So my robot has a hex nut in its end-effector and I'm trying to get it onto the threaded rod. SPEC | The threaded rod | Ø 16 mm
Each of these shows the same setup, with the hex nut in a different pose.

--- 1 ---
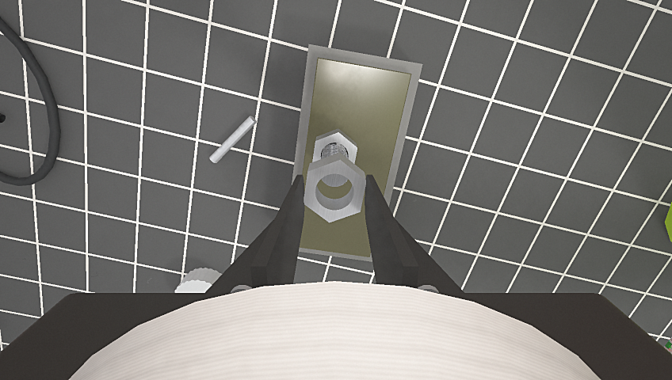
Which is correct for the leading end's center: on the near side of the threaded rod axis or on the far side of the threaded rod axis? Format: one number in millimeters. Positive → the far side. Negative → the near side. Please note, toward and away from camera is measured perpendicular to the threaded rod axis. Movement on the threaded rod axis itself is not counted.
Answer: 0

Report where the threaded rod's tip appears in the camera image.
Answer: x=334, y=173

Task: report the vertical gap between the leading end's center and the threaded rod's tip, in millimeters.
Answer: 15 mm

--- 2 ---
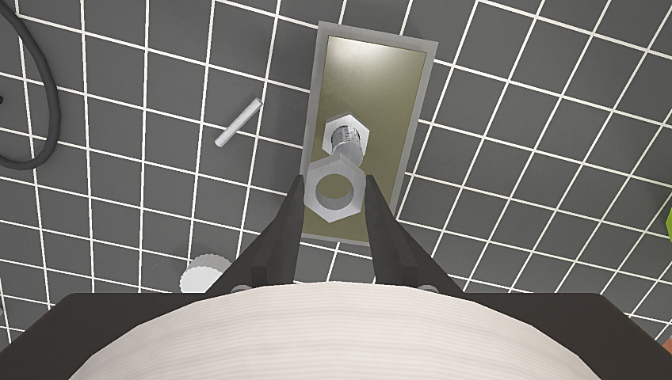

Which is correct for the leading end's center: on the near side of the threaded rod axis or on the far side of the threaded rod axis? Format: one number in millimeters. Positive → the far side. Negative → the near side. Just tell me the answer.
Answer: 9

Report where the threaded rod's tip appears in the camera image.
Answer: x=347, y=156

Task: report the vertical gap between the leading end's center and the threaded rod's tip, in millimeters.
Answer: 11 mm
